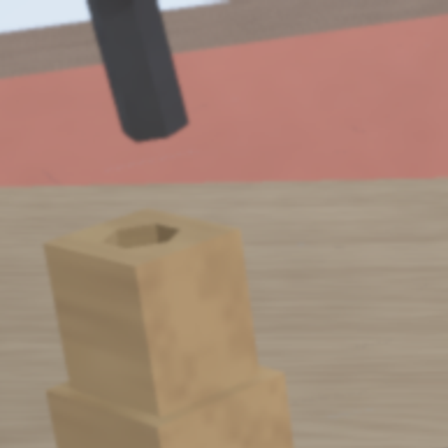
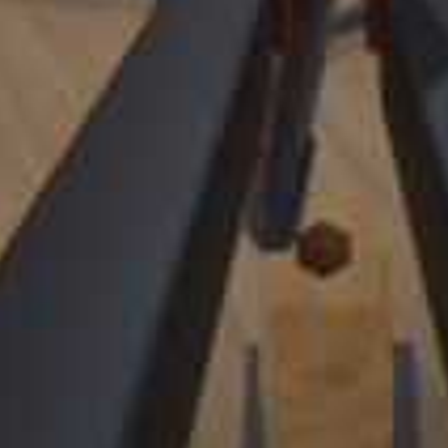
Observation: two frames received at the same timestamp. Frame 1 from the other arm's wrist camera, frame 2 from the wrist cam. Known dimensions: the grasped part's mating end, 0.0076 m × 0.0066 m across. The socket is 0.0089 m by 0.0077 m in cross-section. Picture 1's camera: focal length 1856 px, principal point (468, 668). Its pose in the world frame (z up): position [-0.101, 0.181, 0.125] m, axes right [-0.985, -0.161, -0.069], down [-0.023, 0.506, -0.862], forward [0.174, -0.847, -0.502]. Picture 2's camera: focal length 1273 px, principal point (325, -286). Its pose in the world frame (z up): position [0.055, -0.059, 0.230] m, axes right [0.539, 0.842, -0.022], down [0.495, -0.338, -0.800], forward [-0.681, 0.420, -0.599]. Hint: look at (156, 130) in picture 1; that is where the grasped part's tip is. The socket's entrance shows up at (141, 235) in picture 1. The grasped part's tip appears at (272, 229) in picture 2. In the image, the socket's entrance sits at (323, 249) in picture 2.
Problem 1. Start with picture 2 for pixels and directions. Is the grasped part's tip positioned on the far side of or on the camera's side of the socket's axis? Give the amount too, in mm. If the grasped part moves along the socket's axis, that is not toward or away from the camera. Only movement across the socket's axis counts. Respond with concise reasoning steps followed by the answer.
Picture 2: tip at (272, 229), socket at (323, 249)
Picture 1: tip at (156, 130), socket at (141, 235)
Let g be the gap along the axis, d the offset away from picture 2's camera, and s the offset to the right in picture 2
s ≈ -6.7 mm
In picture 2 it looks 2.6 mm out along the axis: 0.51 g + 0.86 d + 0.03 s = 2.6
In picture 1 it looks 11.0 mm out along the axis: 0.96 g - 0.21 d - 0.18 s = 11.0
Solving: g = 9.7 mm, d = -2.5 mm
So: Camera's side, 2.5 mm
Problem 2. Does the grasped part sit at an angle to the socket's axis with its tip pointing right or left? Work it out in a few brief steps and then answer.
Tip at (272, 229)
30 mm back along its center line: (297, 85)
If it were straight, that would be at (260, 86)
The difference has a component of 36.9 px right
At about 8.49 px/mm, that's 36.9 / 8.49 = 4.3 mm
Its top leans asin(4.3 / 30) = 8° that way, so its tip points left
So: Left
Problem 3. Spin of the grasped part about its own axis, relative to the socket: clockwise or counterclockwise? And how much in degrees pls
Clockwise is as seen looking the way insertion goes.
Clockwise, 20°
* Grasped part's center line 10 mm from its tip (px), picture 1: (132, 40)
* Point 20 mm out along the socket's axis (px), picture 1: (111, 48)
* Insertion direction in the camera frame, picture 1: [0.07, 0.86, 0.50]
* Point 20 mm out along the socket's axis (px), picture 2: (319, 162)
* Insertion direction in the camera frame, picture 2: [0.02, 0.80, 0.60]
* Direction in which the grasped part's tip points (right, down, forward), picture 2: [-0.12, 0.80, 0.59]
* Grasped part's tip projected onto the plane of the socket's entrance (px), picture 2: (275, 269)
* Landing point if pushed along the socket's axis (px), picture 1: (169, 216)
